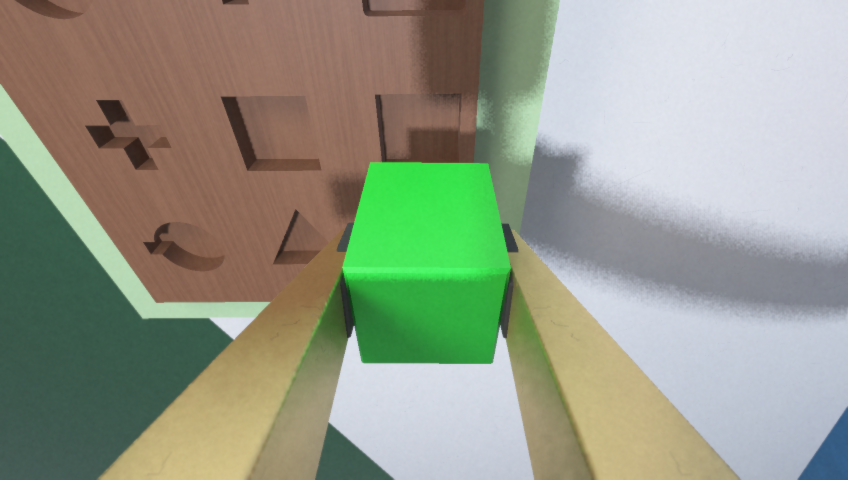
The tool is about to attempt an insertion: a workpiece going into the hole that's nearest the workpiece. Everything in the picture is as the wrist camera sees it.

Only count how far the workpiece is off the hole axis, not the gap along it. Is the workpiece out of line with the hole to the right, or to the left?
right
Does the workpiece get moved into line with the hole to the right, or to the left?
left
